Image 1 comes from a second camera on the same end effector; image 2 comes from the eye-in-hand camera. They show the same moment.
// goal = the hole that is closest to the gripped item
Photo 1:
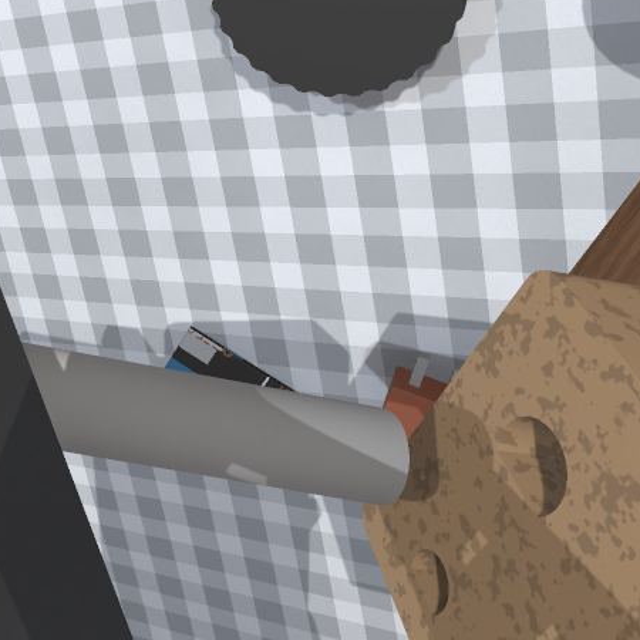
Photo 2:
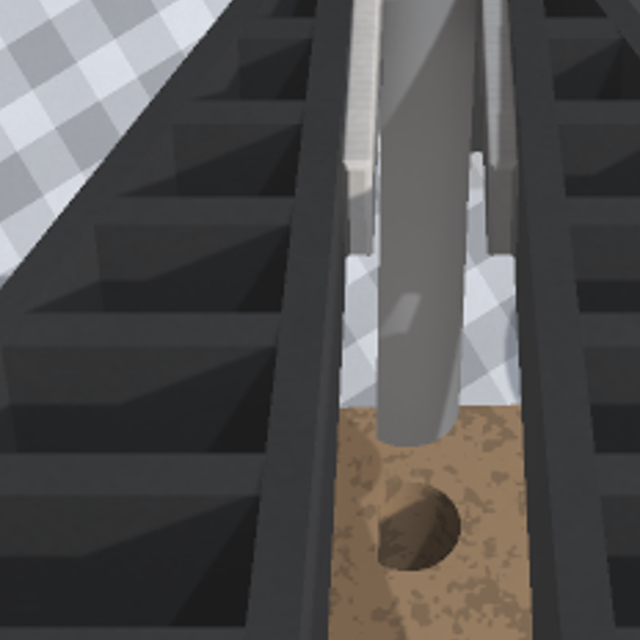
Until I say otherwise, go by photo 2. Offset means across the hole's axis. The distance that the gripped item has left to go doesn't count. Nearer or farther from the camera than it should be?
nearer
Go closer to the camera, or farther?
Farther.
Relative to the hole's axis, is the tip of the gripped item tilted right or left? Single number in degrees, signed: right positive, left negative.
-1.4
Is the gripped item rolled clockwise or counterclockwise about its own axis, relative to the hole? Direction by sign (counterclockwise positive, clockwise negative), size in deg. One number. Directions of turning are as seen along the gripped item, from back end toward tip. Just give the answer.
-1.2
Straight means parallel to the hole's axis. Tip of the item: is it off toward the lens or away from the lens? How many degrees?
Toward the lens, 1.6°
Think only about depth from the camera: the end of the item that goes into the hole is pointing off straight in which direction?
Toward the camera
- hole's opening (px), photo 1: [530, 465]
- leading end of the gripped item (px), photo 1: [380, 455]
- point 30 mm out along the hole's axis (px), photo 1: [298, 434]
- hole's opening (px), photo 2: [408, 525]
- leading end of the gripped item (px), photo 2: [407, 405]
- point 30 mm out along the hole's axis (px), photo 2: [407, 325]
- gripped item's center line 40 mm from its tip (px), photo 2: [415, 93]
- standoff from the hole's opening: 20 mm
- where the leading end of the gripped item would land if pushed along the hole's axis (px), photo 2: [408, 536]
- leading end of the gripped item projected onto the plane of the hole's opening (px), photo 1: [535, 476]
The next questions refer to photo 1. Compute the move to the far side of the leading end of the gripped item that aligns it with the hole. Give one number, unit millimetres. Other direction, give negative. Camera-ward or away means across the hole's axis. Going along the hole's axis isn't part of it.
1
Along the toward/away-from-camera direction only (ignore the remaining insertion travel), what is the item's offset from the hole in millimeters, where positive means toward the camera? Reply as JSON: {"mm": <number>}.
{"mm": 1}
